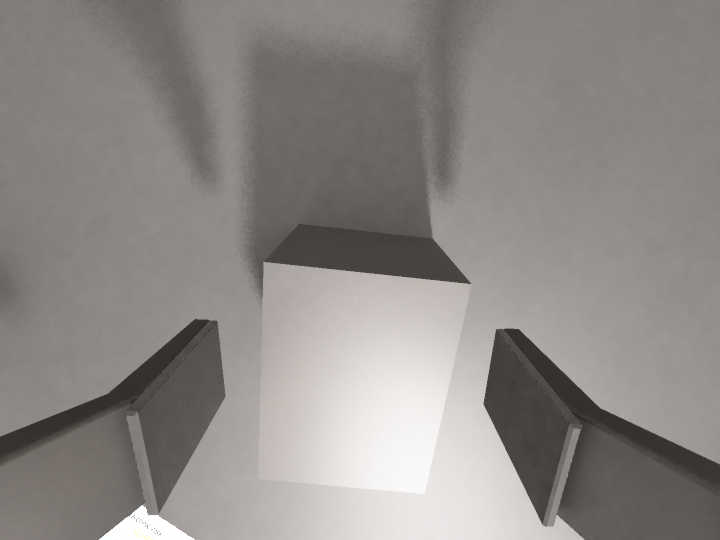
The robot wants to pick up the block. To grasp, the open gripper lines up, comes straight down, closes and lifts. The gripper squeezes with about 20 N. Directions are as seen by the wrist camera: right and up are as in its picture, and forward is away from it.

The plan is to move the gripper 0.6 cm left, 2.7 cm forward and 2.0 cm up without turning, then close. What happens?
It's held firmly, and lifts cleanly.
